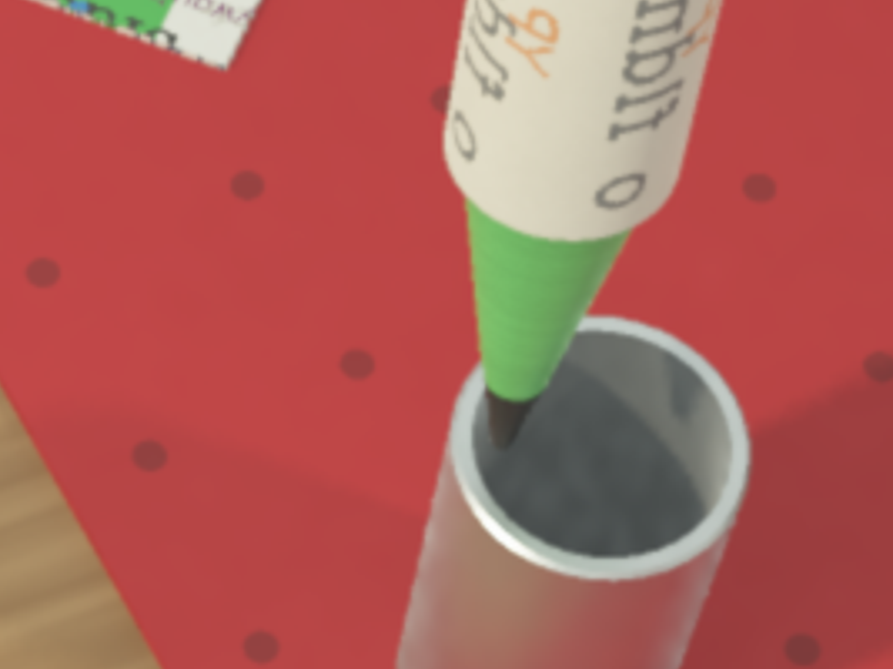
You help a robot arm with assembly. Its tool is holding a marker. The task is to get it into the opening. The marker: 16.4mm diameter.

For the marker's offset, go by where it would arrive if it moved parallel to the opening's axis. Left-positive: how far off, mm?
7.4 mm

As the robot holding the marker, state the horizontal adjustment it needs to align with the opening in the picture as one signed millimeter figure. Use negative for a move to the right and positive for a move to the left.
-7.4 mm

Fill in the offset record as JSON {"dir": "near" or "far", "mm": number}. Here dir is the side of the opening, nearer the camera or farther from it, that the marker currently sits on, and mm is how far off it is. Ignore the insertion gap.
{"dir": "near", "mm": 4.4}

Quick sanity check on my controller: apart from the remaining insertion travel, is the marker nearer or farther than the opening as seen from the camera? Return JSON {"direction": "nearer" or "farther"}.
{"direction": "nearer"}

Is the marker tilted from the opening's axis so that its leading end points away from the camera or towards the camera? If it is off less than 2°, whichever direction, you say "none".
towards

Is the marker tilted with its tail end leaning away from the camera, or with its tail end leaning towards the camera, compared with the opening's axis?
away

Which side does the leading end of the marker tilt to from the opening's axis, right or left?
right
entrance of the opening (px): [601, 442]
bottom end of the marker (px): [501, 441]
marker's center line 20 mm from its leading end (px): [535, 279]
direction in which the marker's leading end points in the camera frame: [-0.01, 0.54, 0.84]
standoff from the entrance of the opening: 4.0 mm
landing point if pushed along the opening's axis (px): [495, 465]
